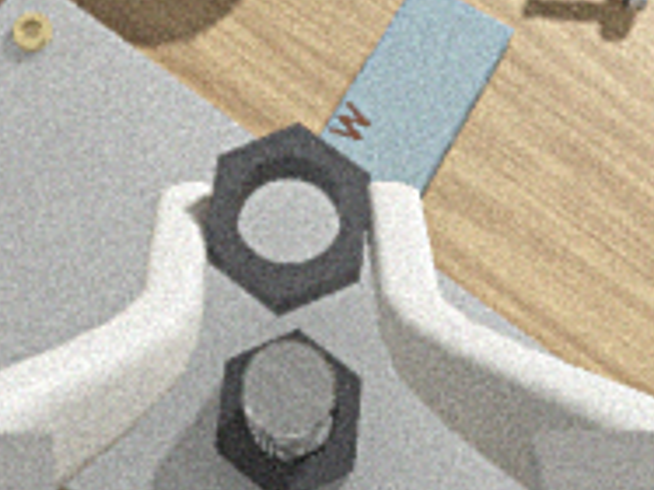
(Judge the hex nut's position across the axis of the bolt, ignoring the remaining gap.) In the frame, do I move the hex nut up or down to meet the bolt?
down

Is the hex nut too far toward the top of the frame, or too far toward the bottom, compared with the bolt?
Too far toward the top
